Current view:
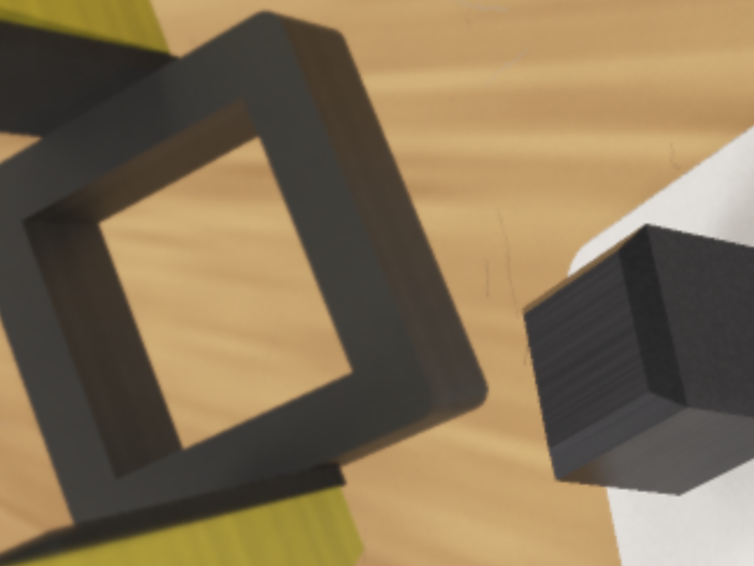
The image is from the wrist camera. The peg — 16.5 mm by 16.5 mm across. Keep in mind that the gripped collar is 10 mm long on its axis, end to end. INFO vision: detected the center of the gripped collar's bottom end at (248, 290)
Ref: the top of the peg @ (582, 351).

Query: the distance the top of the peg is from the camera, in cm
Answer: 14.6 cm
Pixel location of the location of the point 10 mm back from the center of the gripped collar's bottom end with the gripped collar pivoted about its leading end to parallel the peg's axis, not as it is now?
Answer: (127, 269)
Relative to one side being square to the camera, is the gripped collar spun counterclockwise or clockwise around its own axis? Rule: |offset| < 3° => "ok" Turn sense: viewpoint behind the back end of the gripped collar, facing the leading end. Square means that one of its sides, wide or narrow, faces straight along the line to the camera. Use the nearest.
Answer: Counterclockwise
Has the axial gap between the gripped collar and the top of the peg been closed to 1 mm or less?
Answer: No
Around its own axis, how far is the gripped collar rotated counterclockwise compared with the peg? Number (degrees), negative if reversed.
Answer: 0
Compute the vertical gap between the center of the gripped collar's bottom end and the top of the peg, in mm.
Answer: 32.2
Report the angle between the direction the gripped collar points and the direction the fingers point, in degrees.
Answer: 0
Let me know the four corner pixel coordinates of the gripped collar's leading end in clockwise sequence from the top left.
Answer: (33, 194), (339, 21), (496, 401), (162, 544)
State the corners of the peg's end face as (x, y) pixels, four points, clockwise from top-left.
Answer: (522, 314), (617, 250), (648, 391), (548, 450)
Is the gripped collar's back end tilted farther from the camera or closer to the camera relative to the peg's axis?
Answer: Closer
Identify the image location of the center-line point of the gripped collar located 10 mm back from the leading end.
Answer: (179, 292)
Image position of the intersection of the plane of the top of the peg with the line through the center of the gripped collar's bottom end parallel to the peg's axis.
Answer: (583, 347)
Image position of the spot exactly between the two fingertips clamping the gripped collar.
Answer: (201, 295)
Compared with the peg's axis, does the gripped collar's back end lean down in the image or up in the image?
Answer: Down
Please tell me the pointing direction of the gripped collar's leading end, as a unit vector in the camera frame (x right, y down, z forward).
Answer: [0.48, -0.01, 0.88]
